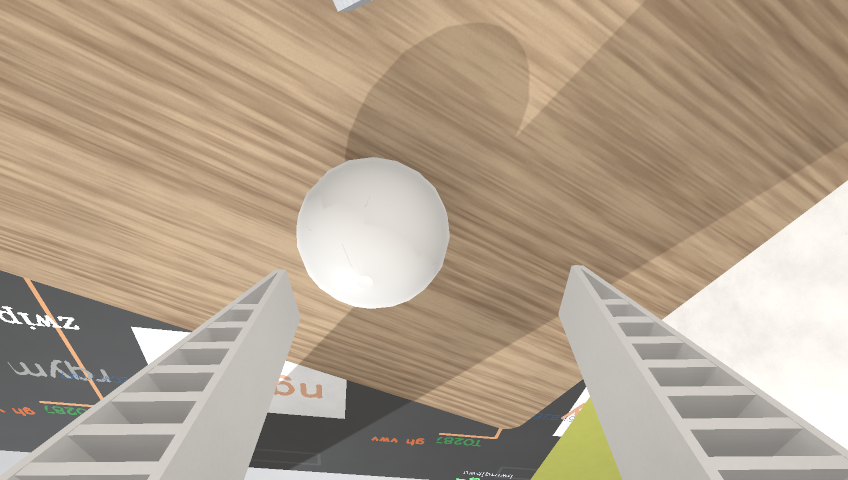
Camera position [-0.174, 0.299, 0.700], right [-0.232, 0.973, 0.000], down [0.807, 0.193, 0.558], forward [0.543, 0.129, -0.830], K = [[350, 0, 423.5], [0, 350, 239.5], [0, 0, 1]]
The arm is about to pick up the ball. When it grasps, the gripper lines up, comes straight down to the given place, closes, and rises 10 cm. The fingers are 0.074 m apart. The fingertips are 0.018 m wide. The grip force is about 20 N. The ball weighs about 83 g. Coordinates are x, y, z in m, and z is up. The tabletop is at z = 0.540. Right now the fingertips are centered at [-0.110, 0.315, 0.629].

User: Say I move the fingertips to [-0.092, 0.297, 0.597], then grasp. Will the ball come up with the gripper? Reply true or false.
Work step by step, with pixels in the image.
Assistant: Open fingertips: [270, 264] and [469, 261]
Their height above the table: 0.057 m
Way in: clear.
The fingers overlap it by 0.007 m from their tips.
They meet a corner or a slope.
That's too steep for friction to hold.
Answer: false

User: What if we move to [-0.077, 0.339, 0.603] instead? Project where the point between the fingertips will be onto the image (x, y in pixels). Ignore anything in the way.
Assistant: [466, 320]

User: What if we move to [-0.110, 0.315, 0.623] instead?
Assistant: [428, 279]

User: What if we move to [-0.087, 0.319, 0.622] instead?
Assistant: [424, 334]
